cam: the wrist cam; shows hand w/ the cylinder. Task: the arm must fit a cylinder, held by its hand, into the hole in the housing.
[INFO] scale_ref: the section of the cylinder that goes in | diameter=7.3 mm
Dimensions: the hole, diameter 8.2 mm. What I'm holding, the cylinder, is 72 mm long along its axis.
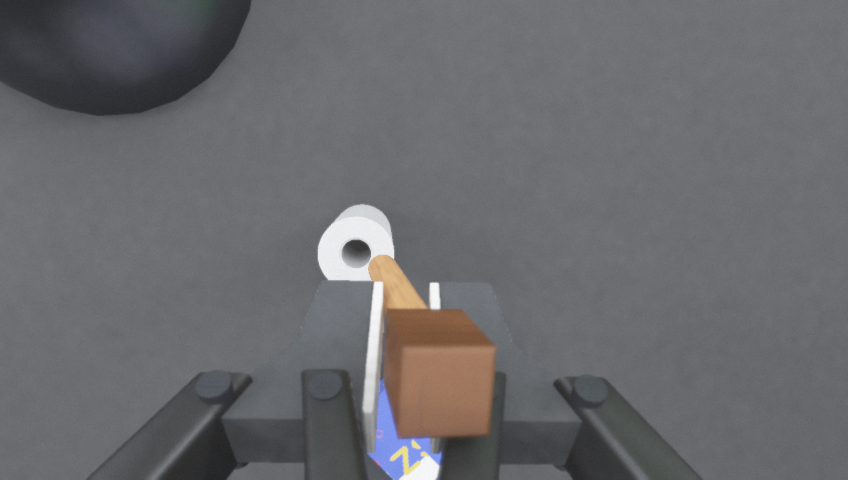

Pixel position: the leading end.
(382, 268)
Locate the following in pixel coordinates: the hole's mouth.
(356, 254)
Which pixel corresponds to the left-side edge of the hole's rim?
(341, 254)
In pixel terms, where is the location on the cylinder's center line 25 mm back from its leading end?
(395, 292)
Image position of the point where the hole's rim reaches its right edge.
(371, 254)
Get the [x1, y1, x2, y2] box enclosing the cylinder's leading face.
[368, 254, 396, 282]
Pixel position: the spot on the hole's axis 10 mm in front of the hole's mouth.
(354, 260)
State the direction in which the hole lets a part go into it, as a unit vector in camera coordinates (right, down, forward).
[-0.08, -0.14, 0.99]
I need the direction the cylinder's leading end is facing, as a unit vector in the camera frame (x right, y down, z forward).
[-0.18, -0.14, 0.97]
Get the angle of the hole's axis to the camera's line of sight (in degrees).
10
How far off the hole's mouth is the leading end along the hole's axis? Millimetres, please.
Hard to tell from nearly end-on: about 6 to 22 mm. A side view would settle it.
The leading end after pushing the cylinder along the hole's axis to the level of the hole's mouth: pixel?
(382, 258)
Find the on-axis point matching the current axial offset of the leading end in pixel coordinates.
(353, 264)
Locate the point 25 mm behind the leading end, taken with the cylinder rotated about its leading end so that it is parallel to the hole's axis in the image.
(382, 292)
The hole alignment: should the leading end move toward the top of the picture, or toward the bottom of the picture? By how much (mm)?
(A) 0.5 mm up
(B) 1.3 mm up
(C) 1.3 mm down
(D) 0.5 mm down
B
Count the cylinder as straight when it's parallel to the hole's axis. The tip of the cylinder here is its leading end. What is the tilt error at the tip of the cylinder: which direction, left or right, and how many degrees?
Left, 6°
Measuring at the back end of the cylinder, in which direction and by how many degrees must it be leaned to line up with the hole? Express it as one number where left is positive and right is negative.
+6°
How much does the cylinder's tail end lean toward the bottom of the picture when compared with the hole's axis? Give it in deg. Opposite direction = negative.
0
